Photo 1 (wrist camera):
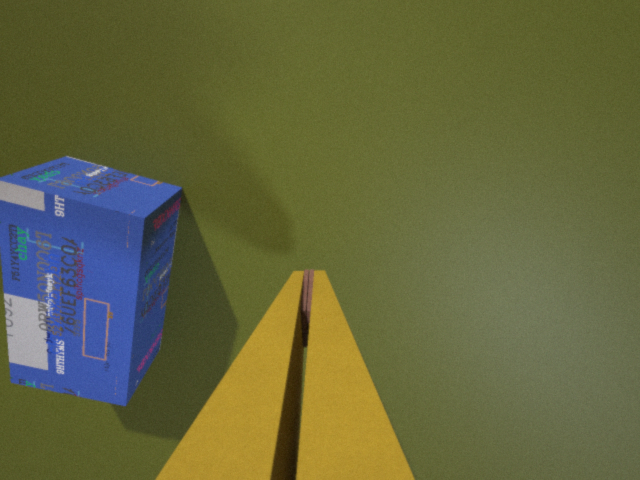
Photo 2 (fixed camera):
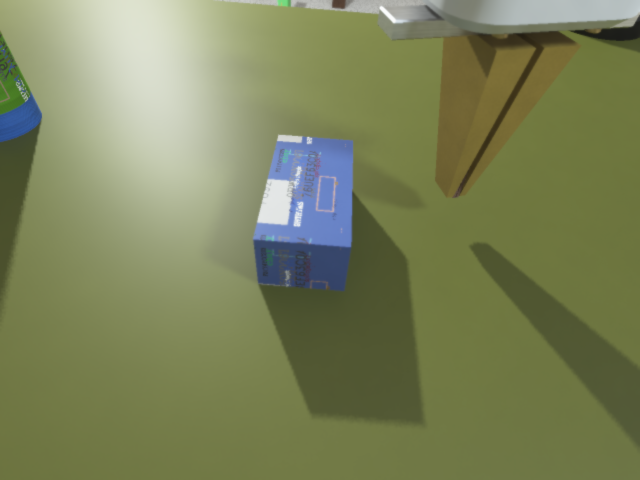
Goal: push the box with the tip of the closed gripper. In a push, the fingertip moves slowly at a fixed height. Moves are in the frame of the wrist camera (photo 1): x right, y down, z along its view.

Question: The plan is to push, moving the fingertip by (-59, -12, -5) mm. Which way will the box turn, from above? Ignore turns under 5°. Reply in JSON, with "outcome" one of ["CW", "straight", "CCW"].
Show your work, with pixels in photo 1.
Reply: The push goes from (310, 286) to (121, 251).
In photo 1, it goes mostly left.
The center of mass is at (97, 284).
The push's line passes above the center of mass.
Pushing left, above the center of mass, turns it counterclockwise.
Answer: {"outcome": "CCW"}
